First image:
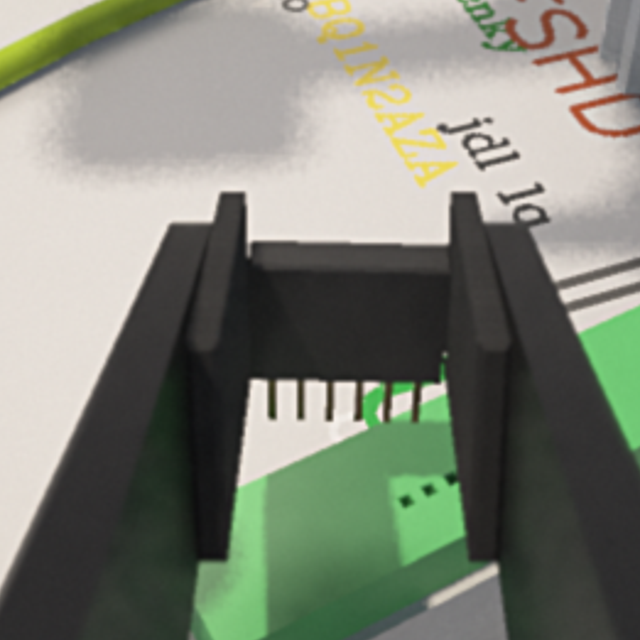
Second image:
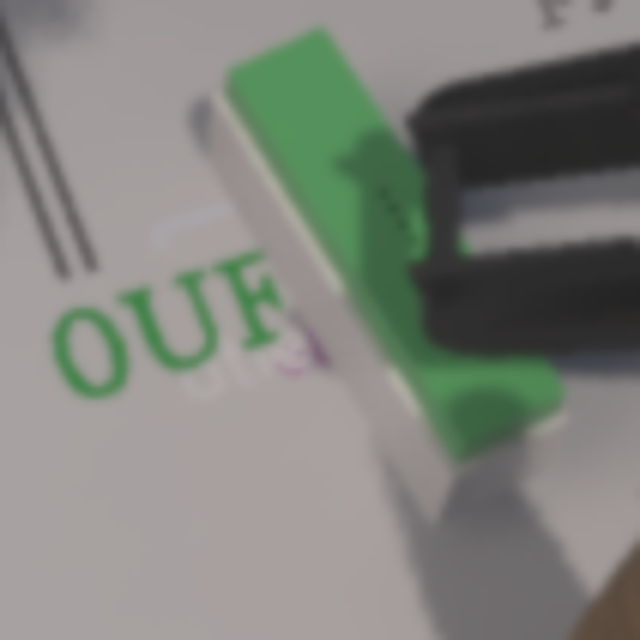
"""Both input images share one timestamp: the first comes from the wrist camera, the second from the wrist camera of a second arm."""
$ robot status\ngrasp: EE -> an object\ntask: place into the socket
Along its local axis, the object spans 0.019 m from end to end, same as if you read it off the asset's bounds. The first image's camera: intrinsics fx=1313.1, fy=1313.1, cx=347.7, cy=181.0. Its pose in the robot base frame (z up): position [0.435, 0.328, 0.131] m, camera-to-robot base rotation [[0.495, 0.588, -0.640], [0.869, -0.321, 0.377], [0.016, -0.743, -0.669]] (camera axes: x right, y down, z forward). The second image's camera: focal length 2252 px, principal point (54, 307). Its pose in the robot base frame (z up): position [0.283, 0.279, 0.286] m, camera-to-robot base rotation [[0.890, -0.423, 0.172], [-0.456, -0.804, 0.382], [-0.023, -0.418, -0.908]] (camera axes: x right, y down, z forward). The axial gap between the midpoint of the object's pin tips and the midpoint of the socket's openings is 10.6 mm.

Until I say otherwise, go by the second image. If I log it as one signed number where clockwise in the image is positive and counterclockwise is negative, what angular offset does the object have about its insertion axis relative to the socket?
30°

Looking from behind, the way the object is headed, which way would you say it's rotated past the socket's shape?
Clockwise.

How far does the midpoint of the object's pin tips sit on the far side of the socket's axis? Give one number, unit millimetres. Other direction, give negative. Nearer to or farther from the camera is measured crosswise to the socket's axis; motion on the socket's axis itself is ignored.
-10.7

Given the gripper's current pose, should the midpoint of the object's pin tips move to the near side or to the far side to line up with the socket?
Far side

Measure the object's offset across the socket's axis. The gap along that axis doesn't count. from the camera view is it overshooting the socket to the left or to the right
to the right

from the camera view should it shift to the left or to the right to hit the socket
to the left

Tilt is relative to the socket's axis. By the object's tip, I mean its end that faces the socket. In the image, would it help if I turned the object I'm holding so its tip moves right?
No
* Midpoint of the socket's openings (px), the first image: (463, 473)
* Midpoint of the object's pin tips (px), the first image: (343, 418)
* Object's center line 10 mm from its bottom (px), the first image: (347, 337)
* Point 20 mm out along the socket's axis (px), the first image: (480, 334)
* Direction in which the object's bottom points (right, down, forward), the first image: [-0.03, 0.80, 0.60]
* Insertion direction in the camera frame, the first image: [-0.02, 0.74, 0.67]
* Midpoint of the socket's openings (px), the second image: (409, 232)
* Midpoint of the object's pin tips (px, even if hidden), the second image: (437, 278)
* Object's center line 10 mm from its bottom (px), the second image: (441, 240)
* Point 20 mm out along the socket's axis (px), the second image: (429, 157)
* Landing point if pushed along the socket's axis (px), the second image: (426, 314)
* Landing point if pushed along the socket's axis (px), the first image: (342, 488)
